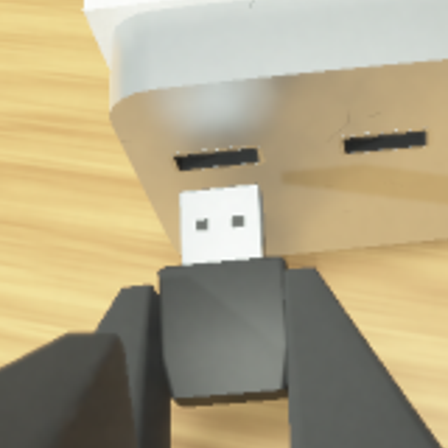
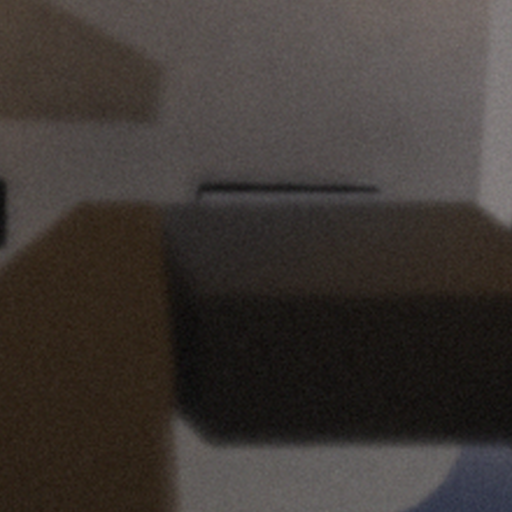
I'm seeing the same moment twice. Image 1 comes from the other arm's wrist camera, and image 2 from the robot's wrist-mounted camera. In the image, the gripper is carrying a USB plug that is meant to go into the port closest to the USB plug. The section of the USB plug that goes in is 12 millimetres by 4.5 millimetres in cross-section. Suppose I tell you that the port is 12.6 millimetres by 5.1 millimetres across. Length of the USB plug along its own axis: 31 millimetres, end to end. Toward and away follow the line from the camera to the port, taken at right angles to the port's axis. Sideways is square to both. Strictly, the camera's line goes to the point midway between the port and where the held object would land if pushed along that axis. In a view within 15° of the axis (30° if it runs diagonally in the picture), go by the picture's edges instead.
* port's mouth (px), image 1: (216, 159)
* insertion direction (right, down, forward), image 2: [0.00, -0.15, 0.99]
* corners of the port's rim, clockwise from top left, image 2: (197, 181), (381, 186), (378, 258), (195, 254)
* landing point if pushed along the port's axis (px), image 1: (220, 161)
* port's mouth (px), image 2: (288, 220)
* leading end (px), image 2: (292, 226)
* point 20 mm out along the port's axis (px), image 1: (222, 283)
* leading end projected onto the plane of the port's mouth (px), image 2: (283, 206)
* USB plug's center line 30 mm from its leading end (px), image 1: (231, 390)
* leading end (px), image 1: (221, 192)
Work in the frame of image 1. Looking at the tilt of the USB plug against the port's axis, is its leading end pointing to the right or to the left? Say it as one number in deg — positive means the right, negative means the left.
0.0
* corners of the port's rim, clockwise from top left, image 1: (172, 155), (256, 147), (260, 162), (179, 171)
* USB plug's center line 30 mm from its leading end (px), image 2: (374, 362)
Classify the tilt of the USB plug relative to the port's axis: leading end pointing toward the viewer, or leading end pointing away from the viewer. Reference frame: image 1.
toward
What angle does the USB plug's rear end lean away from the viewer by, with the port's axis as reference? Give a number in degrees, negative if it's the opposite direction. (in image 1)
3.5
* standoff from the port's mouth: 5 mm
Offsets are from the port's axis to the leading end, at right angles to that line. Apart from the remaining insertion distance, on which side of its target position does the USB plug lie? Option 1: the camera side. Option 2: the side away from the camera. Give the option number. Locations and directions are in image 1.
2
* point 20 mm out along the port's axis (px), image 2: (328, 314)
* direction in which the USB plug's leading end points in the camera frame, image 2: [-0.01, -0.09, 1.00]
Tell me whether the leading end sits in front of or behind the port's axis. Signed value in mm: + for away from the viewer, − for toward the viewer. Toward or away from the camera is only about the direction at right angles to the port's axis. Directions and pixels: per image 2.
-1
